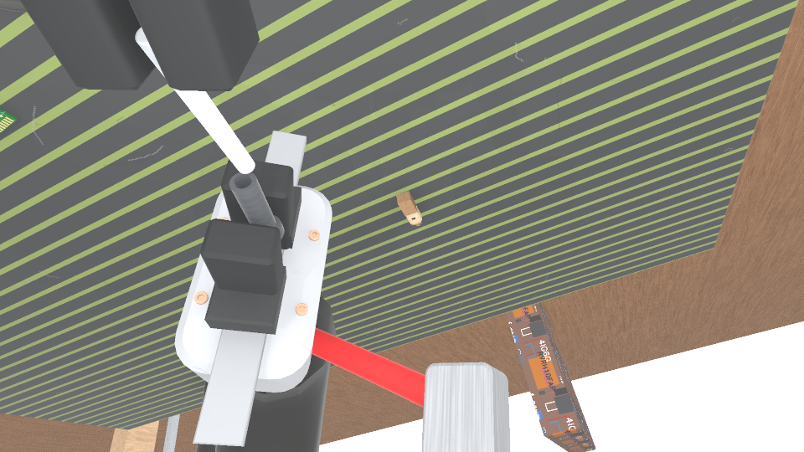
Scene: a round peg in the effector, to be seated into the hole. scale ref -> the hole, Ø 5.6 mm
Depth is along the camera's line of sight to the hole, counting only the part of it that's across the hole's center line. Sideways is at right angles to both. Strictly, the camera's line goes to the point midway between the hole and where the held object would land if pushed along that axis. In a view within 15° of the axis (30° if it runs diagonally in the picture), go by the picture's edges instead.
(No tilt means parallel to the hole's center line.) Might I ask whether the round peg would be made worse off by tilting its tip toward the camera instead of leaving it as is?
No
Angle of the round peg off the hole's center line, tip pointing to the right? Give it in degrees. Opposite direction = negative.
7
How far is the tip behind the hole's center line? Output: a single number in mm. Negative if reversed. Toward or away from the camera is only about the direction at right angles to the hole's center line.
3
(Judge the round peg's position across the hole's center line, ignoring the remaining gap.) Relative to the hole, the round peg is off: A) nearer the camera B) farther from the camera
B
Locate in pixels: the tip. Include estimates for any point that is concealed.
(246, 166)
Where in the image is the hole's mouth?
(242, 181)
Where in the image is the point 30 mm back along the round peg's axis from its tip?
(200, 104)
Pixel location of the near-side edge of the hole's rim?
(245, 187)
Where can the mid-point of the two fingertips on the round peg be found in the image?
(175, 65)
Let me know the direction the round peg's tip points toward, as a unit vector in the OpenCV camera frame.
[0.02, 0.36, 0.93]
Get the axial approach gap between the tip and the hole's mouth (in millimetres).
2 mm
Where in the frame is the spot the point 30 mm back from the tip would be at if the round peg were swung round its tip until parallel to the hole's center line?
(208, 83)
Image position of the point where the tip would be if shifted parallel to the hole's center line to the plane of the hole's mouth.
(248, 171)
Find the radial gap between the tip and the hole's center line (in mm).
4 mm
